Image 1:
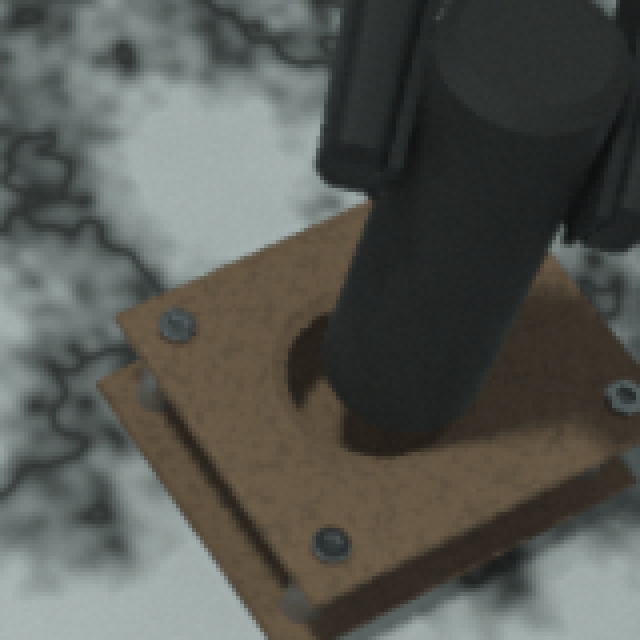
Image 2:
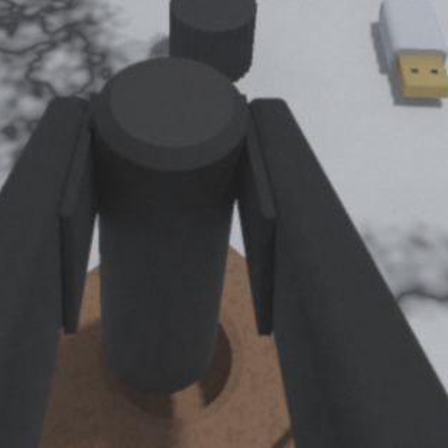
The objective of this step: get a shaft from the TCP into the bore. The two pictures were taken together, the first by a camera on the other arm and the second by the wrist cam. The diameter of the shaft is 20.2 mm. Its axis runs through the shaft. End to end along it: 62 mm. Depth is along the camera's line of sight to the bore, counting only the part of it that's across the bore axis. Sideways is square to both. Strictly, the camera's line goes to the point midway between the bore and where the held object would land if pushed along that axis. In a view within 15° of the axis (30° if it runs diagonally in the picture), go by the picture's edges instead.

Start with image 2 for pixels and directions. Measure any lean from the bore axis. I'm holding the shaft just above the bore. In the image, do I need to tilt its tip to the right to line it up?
Yes
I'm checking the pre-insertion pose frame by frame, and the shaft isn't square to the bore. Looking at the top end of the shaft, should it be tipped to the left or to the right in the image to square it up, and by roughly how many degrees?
To the left, about 2°
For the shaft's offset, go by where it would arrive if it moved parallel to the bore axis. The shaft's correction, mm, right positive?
2 mm
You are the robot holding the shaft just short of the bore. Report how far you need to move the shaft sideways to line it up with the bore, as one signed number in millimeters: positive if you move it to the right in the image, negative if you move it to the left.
+2 mm
